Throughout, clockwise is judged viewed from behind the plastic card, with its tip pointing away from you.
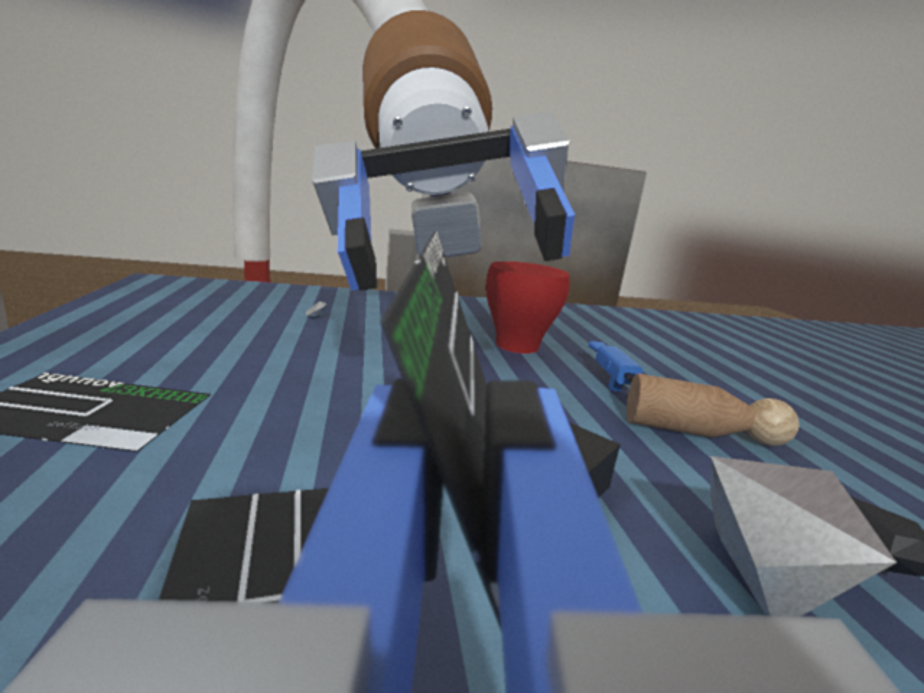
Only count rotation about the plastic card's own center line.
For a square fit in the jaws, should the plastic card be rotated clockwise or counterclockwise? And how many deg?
clockwise, 19°
